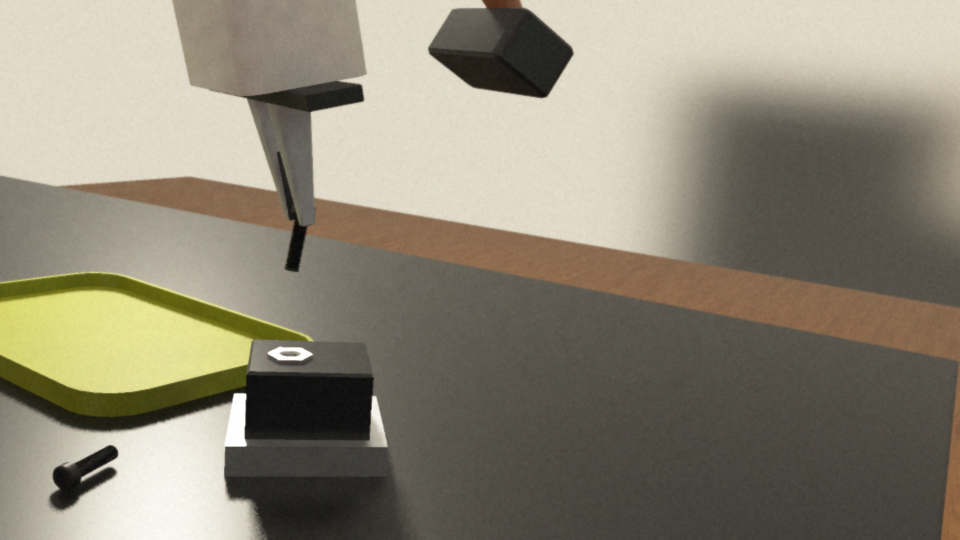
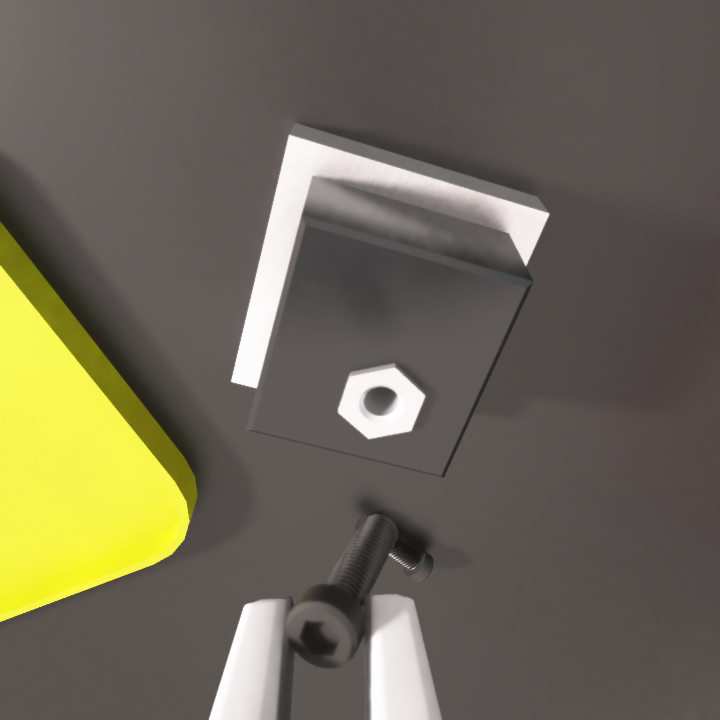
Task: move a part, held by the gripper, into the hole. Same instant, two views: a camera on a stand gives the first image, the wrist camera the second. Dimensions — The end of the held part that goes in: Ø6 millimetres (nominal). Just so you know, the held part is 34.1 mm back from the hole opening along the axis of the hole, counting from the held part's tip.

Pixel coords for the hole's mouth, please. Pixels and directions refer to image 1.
[290, 353]
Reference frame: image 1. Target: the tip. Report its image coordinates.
[291, 270]
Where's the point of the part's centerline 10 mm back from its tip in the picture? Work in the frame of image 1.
[296, 245]
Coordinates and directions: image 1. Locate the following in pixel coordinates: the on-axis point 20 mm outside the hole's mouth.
[292, 305]
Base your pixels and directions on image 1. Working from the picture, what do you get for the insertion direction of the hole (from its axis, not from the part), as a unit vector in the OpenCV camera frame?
[-0.09, 0.98, 0.20]
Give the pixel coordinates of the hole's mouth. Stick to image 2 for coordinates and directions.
[381, 404]
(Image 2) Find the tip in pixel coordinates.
[380, 530]
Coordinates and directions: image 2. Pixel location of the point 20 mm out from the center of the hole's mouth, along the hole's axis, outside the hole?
[382, 468]
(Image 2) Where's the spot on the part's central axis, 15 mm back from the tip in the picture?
[350, 583]
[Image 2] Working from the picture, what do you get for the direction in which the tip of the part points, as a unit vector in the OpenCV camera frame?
[0.30, -0.25, 0.92]
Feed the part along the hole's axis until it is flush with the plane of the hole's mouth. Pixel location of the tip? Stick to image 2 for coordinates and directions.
[378, 408]
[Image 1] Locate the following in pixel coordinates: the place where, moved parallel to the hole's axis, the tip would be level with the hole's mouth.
[287, 353]
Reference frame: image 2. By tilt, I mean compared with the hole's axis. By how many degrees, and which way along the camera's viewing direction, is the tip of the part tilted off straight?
15.0° away from the camera
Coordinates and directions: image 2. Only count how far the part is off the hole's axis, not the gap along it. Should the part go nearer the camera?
Yes
